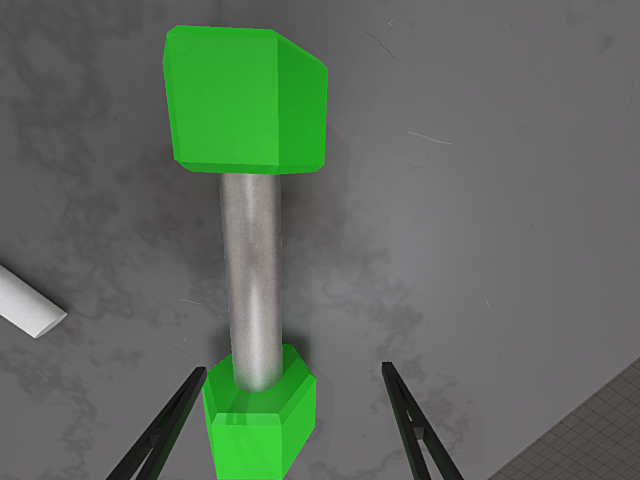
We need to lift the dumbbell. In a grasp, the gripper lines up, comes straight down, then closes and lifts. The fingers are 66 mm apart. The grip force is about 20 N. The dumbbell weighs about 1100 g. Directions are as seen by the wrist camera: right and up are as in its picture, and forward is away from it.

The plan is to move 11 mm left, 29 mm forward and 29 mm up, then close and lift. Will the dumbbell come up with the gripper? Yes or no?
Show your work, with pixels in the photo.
Open fingertips: (208, 283) and (344, 280)
Their height above the table: 17 mm
Way in: clear.
The fingers overlap it by 21 mm from their tips.
Width at the pads: 24 mm
Once gripped, the pads press on it head-on.
Weight: about 1100 g
Center of mass: (254, 283), 3 mm horizontally from the middle of where it's gripped
The pads can hold that.
Answer: Yes
